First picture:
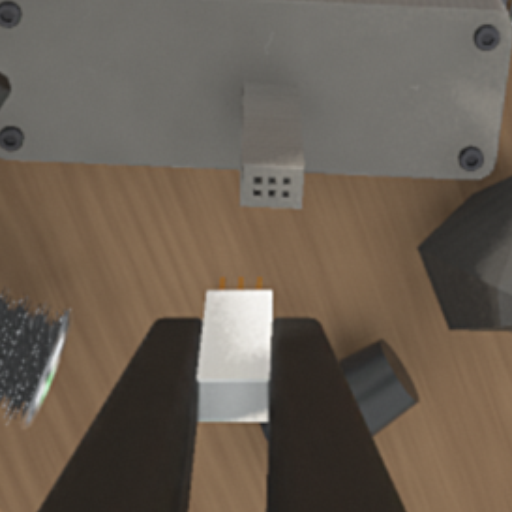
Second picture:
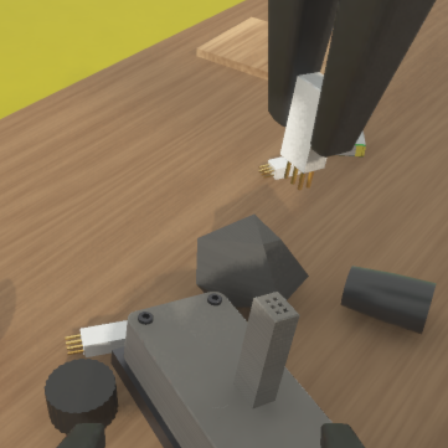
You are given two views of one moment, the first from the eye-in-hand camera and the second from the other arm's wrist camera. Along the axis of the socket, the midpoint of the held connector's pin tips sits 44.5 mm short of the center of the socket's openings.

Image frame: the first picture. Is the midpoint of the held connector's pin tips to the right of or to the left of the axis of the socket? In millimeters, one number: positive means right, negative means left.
-5
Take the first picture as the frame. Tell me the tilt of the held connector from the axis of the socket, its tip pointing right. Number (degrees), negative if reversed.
1
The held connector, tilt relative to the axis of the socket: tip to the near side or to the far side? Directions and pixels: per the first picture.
far side
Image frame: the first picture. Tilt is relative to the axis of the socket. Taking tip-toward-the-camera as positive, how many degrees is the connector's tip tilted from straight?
-2 degrees
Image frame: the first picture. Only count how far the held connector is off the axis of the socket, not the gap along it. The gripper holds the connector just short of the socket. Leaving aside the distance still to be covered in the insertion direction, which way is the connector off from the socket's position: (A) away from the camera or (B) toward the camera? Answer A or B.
B
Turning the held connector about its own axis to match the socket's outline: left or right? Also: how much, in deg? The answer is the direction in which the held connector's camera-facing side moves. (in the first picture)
right, 4°
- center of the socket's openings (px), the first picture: (271, 187)
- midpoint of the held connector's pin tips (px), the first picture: (241, 287)
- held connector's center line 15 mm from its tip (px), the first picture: (236, 351)
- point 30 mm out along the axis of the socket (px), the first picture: (274, 284)
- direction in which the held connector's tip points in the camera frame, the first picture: [0.00, -0.34, 0.94]
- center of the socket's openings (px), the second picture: (276, 305)
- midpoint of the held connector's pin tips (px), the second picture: (296, 182)
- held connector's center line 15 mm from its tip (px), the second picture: (310, 125)
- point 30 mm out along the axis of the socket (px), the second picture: (300, 216)
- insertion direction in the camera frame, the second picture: [-0.17, 0.80, 0.57]
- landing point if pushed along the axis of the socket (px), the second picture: (261, 325)
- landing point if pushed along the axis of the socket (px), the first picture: (244, 140)
